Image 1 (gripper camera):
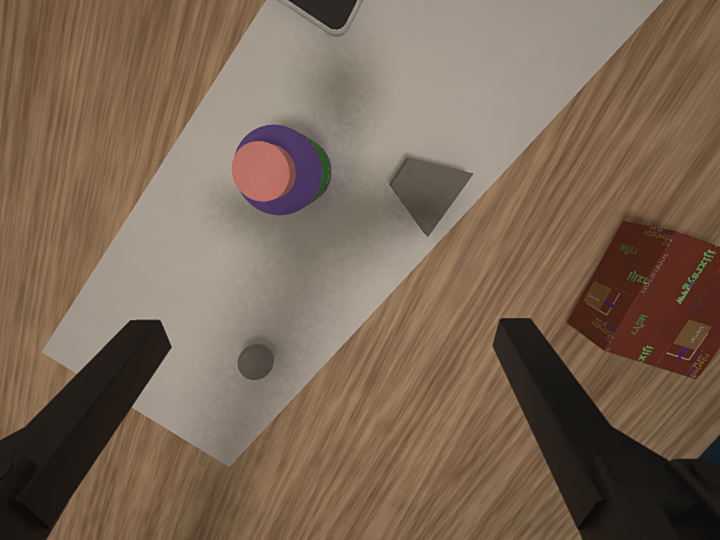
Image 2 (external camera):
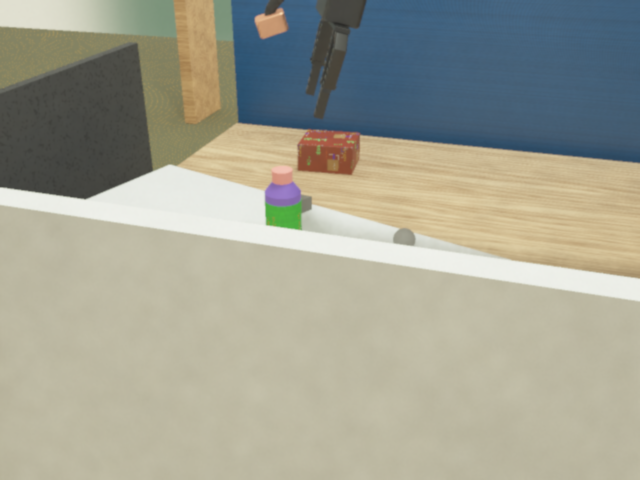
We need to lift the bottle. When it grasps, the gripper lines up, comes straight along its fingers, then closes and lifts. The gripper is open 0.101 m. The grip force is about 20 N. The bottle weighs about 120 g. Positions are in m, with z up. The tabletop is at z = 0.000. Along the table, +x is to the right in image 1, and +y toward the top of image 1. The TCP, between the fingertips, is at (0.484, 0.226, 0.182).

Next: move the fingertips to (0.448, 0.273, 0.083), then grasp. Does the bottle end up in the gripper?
Yes
